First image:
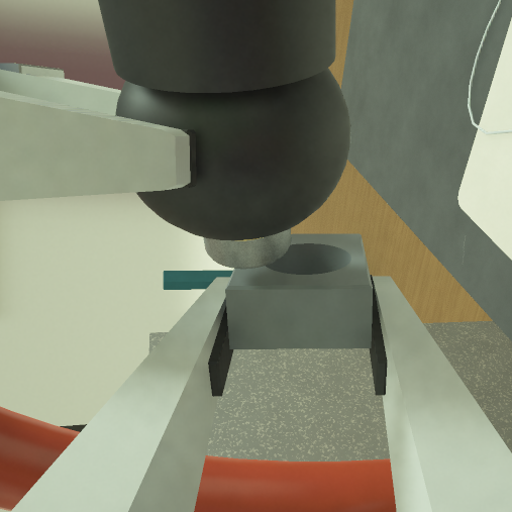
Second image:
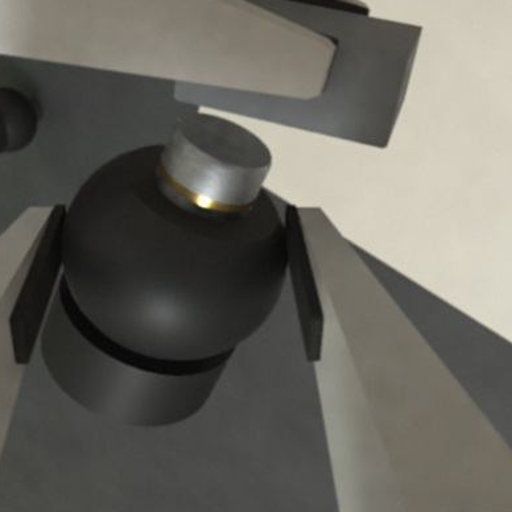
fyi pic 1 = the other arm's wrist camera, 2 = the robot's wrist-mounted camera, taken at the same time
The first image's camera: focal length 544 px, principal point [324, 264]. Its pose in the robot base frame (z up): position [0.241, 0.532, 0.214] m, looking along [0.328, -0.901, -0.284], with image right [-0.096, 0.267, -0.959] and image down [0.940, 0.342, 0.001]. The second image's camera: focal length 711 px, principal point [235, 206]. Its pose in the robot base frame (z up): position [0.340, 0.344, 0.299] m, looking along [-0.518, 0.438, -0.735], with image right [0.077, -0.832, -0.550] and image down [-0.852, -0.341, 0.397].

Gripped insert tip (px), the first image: [248, 244]
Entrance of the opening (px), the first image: [306, 257]
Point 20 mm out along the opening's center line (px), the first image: [305, 180]
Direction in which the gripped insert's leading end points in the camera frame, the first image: [0.01, 0.81, 0.59]
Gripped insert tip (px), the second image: [225, 139]
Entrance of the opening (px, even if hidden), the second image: [293, 98]
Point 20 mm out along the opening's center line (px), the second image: [277, 188]
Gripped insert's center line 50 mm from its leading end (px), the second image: [142, 326]
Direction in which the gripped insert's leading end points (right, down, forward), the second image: [0.38, -0.79, -0.47]
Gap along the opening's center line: 7 mm
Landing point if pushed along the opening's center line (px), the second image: [230, 106]
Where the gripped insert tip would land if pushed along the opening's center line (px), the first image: [250, 271]
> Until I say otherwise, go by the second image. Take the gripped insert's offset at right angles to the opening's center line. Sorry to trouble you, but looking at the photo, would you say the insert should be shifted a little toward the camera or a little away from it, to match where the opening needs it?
away
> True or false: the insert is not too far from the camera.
True
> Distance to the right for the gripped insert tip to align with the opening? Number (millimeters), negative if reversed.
12
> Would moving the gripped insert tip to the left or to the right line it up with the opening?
Right
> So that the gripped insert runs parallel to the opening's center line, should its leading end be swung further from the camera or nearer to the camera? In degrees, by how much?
Further, 3°
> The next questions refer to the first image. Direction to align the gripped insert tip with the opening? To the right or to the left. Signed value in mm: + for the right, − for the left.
14
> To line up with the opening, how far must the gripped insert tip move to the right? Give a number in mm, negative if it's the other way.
14
